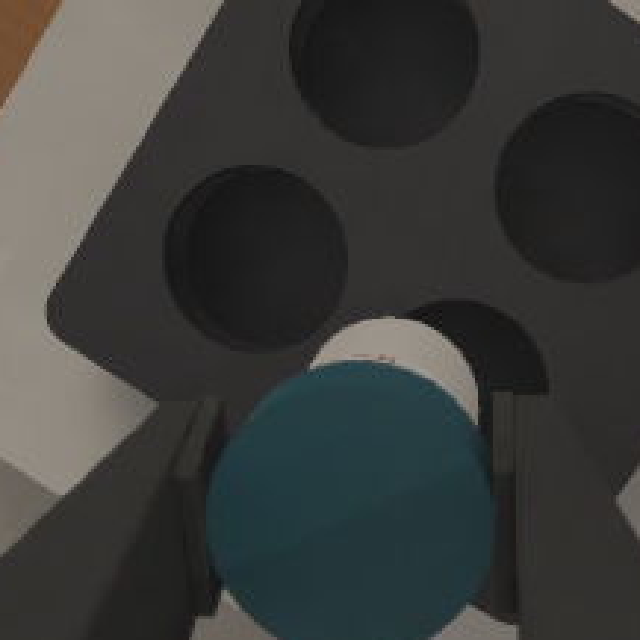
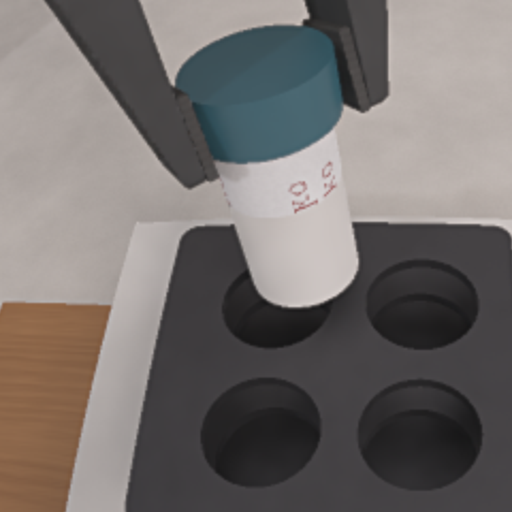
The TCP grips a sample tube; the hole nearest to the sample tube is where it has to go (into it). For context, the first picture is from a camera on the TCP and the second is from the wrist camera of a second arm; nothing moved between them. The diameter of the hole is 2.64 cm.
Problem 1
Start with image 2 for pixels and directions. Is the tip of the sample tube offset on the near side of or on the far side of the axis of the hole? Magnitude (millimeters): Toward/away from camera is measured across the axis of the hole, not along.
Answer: 4 mm to the far side
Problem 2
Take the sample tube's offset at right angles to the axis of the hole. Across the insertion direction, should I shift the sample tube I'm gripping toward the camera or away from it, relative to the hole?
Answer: I should shift it toward the camera.
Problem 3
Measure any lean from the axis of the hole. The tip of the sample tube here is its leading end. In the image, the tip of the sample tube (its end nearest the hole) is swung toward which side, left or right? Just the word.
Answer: right
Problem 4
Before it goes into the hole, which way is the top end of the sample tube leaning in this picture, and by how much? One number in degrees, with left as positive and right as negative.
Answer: 3°
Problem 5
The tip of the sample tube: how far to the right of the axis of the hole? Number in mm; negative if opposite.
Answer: 8
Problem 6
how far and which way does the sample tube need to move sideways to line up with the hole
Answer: 8 mm left
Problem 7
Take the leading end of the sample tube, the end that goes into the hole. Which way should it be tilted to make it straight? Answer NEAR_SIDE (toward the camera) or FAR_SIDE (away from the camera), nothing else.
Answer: FAR_SIDE
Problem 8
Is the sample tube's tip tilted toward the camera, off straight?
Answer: Yes.
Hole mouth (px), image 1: (456, 391)
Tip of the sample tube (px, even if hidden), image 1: (391, 403)
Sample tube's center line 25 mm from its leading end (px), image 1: (376, 448)
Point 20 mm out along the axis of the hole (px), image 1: (449, 406)
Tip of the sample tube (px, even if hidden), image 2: (306, 270)
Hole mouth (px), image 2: (276, 301)
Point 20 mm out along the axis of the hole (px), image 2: (263, 246)
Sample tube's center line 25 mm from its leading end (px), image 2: (285, 188)
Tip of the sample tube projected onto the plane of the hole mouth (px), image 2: (308, 281)
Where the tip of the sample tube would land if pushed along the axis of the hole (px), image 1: (393, 400)
